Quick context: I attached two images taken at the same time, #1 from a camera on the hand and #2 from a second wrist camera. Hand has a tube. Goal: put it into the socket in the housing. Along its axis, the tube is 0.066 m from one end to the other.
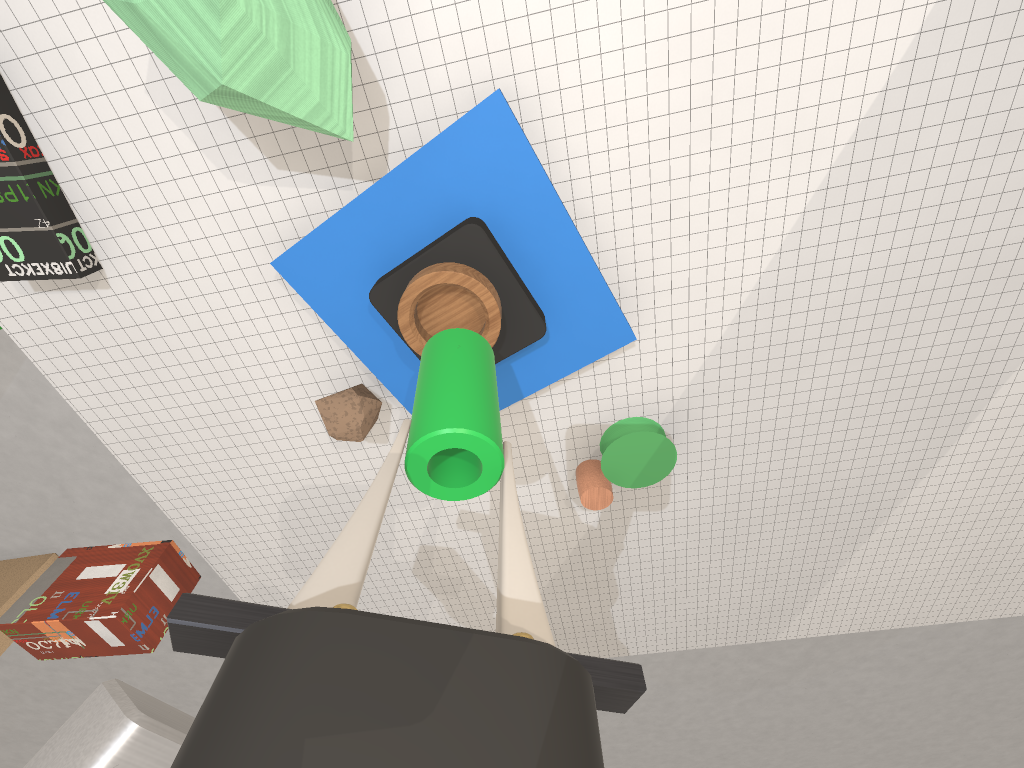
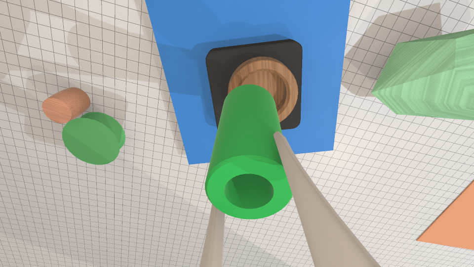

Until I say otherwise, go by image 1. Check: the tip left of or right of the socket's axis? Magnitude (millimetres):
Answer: right, 7.7 mm
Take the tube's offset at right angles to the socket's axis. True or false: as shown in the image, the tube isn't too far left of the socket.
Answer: True
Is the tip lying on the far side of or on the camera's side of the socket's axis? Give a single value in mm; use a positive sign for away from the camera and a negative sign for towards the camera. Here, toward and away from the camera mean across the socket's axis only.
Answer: 7.2
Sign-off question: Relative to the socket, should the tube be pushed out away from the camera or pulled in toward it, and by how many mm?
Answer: In toward the camera, 7.2 mm
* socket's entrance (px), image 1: (449,321)
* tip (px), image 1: (458,360)
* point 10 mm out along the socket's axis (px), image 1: (446,331)
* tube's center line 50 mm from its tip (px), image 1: (455,435)
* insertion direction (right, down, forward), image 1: [0.00, -0.54, 0.84]
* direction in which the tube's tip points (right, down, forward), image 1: [-0.08, -0.56, 0.82]
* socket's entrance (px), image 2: (262,96)
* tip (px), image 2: (249,109)
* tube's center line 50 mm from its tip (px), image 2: (249,163)
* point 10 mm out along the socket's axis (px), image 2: (264,101)
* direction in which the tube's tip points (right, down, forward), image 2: [0.05, -0.54, 0.84]
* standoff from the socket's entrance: 20.6 mm
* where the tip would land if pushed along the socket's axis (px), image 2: (247,97)
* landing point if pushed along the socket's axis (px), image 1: (462,339)
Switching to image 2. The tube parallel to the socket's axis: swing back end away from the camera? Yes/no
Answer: no
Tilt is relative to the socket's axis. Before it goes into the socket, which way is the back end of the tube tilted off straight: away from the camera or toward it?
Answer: The back end is tilted 2° away from the camera.
